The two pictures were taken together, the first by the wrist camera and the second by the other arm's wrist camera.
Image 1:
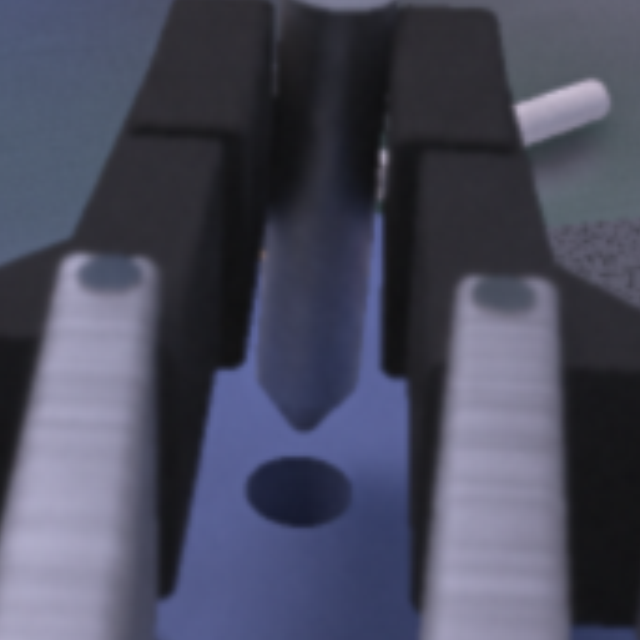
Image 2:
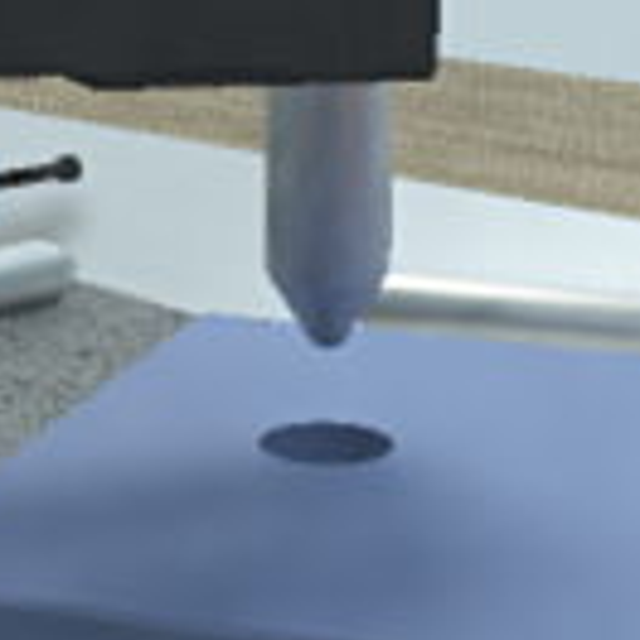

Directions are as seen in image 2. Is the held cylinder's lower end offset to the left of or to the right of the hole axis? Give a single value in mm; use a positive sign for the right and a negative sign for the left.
0

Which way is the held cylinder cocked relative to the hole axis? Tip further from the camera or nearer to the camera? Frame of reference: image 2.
further

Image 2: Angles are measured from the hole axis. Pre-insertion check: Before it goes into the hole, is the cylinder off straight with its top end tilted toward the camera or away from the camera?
Its top end is tilted 2° toward the camera.
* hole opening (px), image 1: [299, 490]
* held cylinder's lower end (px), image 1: [303, 423]
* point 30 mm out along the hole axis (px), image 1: [312, 270]
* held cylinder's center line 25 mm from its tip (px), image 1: [318, 238]
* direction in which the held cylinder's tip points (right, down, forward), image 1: [-0.07, 0.89, 0.44]
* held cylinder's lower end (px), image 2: [328, 343]
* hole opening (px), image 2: [326, 442]
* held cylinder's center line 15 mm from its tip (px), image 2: [328, 186]
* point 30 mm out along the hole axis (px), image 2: [334, 128]
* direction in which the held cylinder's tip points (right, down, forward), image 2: [0.00, 0.99, 0.17]
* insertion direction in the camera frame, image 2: [-0.02, 0.99, 0.13]
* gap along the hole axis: 10 mm
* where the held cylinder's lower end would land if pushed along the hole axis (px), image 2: [325, 443]
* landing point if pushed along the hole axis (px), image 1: [299, 491]

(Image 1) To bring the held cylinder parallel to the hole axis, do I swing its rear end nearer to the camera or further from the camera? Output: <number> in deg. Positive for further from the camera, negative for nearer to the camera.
2

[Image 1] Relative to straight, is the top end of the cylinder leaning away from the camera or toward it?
It leans 2 degrees toward the camera.

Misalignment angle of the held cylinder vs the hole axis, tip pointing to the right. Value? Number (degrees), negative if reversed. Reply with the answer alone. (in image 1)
-1
